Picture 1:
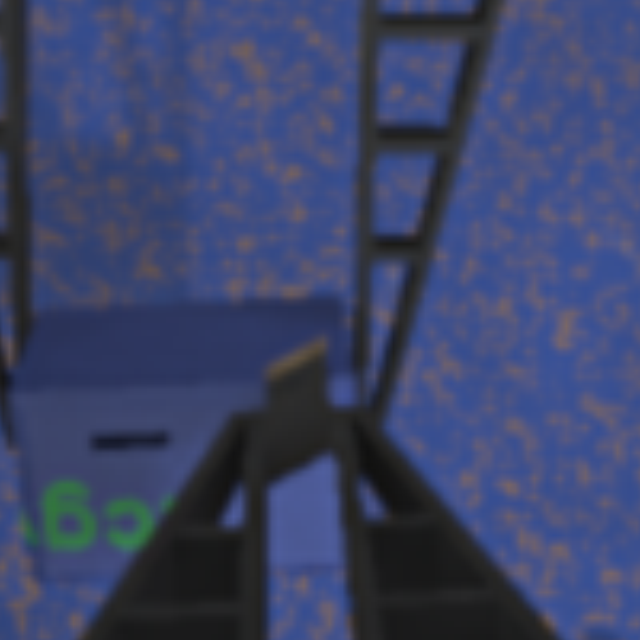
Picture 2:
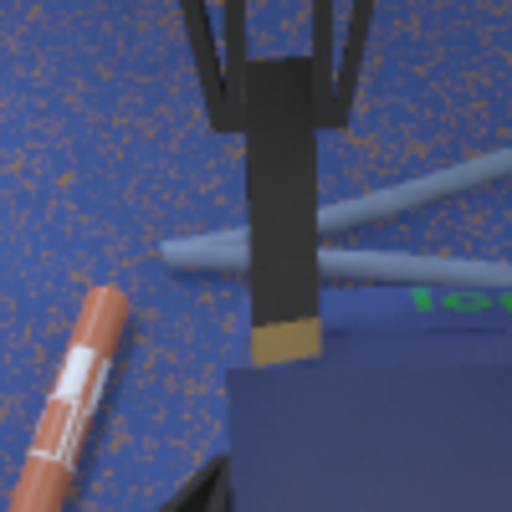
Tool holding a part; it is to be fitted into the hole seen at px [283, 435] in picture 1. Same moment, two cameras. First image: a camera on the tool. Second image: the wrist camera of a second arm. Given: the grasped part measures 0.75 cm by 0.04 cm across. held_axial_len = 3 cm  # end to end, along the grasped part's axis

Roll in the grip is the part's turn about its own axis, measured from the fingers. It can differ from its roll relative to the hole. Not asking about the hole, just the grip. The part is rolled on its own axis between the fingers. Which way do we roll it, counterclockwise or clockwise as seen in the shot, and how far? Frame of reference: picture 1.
Clockwise, 27.9°

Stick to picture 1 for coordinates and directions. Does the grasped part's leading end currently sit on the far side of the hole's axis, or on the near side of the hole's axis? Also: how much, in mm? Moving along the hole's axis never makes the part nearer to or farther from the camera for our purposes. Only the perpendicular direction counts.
10.0 mm to the near side

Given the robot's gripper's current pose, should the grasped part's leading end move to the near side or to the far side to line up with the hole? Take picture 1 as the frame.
far side

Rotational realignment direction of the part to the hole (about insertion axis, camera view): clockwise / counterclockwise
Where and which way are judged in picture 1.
clockwise

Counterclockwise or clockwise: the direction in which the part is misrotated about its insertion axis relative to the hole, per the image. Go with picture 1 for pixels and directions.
counterclockwise

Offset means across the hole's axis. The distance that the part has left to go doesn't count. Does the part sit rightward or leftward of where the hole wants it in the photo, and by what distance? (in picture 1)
Rightward, 1.6 mm
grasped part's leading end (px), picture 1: [294, 354]
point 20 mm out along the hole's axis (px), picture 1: [285, 514]
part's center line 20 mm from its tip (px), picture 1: [298, 425]
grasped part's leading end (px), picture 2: [286, 360]
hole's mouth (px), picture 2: [306, 331]
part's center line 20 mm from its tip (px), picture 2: [281, 164]
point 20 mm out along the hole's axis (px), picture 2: [302, 148]
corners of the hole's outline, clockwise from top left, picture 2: [266, 329], [346, 328], [346, 333], [265, 334]
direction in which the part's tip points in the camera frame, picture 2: [0.00, 0.97, 0.25]
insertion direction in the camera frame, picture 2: [0.00, 0.97, 0.25]
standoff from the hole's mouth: 0.2 mm
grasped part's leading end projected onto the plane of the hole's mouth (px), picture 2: [287, 361]
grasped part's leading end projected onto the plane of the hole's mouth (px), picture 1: [294, 353]

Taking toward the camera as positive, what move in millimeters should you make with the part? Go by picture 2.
-9.9 mm

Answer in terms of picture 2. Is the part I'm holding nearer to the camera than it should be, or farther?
It's nearer than it should be.

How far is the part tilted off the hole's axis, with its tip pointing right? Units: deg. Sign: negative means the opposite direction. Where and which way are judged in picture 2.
0.1
